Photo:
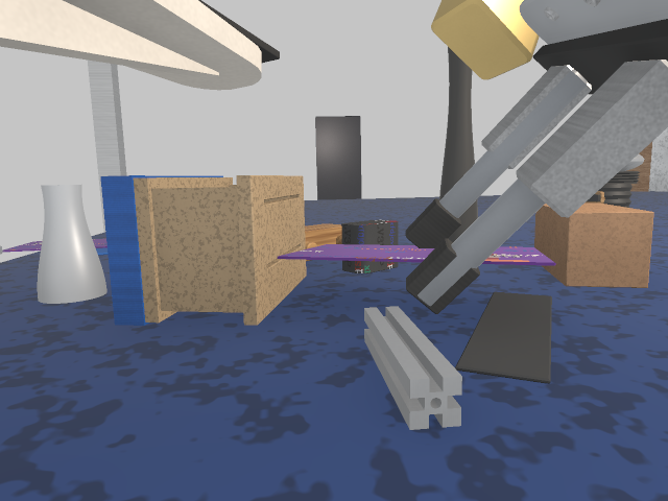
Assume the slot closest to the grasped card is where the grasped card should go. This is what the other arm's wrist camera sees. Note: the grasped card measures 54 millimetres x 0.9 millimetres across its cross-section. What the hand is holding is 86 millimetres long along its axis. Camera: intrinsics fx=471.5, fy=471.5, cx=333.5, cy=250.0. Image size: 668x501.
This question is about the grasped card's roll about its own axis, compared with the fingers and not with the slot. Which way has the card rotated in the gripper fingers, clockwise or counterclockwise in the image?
Clockwise

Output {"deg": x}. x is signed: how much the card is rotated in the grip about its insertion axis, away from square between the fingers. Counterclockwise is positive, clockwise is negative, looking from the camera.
{"deg": -15}

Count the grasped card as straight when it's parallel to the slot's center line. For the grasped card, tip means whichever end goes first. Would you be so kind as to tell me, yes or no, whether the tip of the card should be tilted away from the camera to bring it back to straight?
No

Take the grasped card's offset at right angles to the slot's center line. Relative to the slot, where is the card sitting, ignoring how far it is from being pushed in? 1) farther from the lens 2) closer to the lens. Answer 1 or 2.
2

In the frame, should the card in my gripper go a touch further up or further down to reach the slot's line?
down

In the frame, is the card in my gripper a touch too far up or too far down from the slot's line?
up

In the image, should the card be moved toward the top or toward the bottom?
Bottom

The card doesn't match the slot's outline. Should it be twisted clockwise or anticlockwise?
anticlockwise

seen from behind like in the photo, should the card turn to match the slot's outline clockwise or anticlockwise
anticlockwise

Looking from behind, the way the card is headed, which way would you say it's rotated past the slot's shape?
Clockwise.
